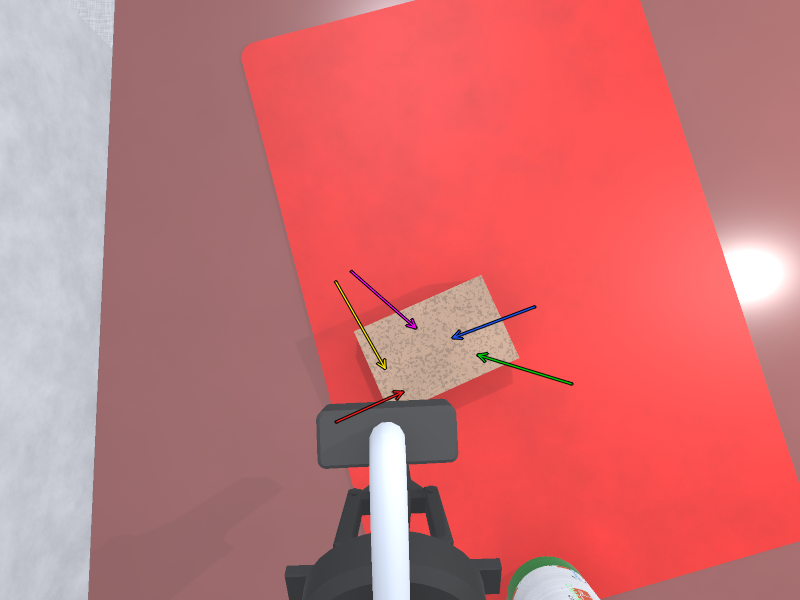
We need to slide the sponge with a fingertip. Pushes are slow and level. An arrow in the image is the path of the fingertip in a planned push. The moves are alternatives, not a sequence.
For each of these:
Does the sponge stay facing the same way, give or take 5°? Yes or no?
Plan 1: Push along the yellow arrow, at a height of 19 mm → No
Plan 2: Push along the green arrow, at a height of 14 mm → No
